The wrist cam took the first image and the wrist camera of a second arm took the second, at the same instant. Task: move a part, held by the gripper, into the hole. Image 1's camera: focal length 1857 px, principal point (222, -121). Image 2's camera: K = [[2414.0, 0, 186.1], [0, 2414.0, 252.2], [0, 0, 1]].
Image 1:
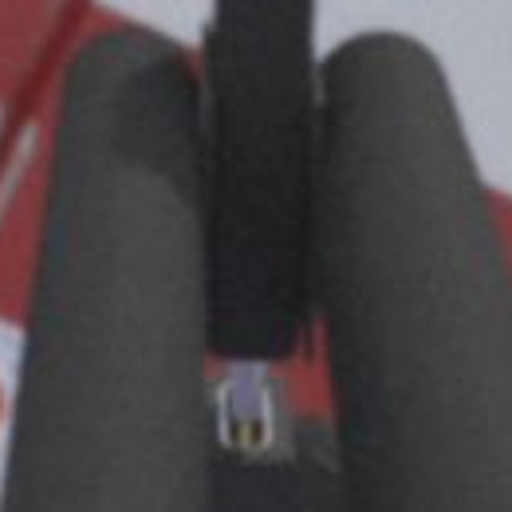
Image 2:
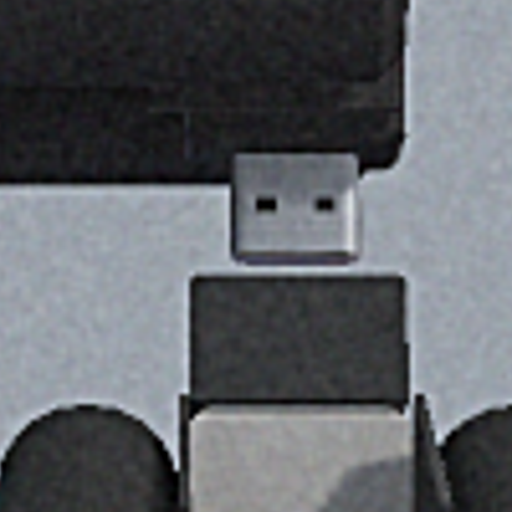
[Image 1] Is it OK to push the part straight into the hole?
Yes. It's lined up and straight, so guide it straight in.
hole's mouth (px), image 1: (244, 415)
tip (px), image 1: (245, 394)
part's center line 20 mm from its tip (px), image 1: (255, 164)
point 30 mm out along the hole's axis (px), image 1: (258, 66)
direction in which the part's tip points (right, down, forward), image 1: [-0.03, 0.95, 0.30]
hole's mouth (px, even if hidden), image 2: (295, 289)
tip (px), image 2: (295, 260)
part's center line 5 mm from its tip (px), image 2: (294, 185)
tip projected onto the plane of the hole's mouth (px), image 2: (295, 289)
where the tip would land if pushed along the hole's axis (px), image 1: (244, 415)
